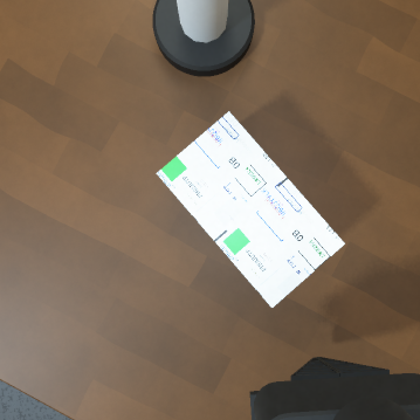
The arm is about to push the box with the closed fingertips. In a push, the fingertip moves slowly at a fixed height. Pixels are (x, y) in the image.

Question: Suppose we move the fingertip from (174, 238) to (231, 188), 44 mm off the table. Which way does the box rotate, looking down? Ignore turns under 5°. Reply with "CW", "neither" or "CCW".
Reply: CW
